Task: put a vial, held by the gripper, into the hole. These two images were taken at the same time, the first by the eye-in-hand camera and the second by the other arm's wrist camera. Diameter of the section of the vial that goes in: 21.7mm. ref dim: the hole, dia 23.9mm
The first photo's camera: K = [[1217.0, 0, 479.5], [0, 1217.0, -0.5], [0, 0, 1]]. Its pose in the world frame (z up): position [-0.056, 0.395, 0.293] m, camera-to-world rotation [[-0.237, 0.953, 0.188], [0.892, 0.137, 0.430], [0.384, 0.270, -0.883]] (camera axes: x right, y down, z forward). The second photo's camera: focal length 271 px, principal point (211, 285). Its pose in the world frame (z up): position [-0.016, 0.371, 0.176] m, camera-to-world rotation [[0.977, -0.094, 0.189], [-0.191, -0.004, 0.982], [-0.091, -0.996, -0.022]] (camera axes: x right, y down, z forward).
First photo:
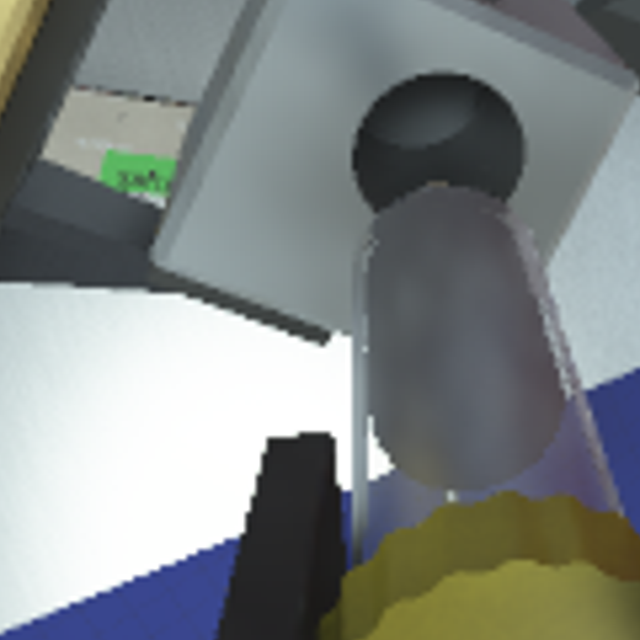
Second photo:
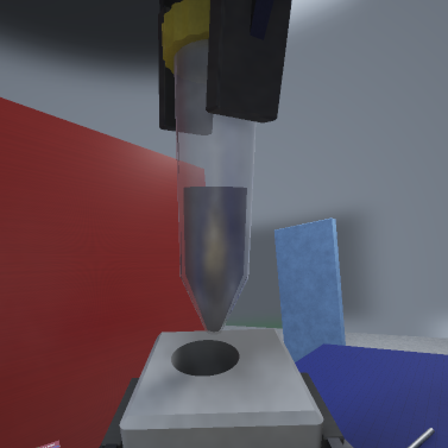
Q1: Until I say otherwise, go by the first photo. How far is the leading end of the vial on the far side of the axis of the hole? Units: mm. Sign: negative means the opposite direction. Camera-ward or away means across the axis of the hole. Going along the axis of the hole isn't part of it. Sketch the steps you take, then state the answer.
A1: The first photo: tip at (435, 203), hole at (439, 155)
The second photo: tip at (213, 330), hole at (205, 355)
Let g be the gap along the axis, d the offset away from the first photo's camera, and s the offset to the right in the first photo
s ≈ -2.4 mm
In the first photo it looks 5.6 mm out along the axis: 0.36 g + 0.93 d + 0.02 s = 5.6
In the second photo it looks 8.0 mm out along the axis: 0.86 g + 0.31 d + 0.4 s = 8.0
Solving: g = 9.6 mm, d = 2.4 mm
=> 2.4

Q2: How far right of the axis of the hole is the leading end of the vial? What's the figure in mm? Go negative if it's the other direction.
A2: -2.4

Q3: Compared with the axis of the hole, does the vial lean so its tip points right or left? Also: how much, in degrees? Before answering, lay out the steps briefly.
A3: Tip at (435, 203)
50 mm back along its center line: (472, 434)
If it were straight, that would be at (493, 416)
The difference has a component of 25.6 px left
At about 11.12 px/mm, that's 25.6 / 11.12 = 2.3 mm
Its tail end leans asin(2.3 / 50) = 3° that way, so its tip points right
=> 3 degrees right

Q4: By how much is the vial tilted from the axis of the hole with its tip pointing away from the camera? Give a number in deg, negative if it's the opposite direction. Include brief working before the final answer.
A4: If it were straight, the vial would be seen about 23° from end-on
It's seen about 25° from end-on
Its tail end leans 25 - 23 = 2° away from the camera, so its tip points towards the camera
=> -2
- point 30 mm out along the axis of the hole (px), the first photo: (468, 247)
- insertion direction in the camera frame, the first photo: [-0.14, -0.23, 0.96]
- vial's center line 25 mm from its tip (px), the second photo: (214, 258)
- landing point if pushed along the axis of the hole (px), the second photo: (214, 355)
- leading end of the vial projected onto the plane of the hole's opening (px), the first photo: (427, 176)

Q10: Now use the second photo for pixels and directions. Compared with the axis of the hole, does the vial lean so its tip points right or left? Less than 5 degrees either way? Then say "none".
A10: none
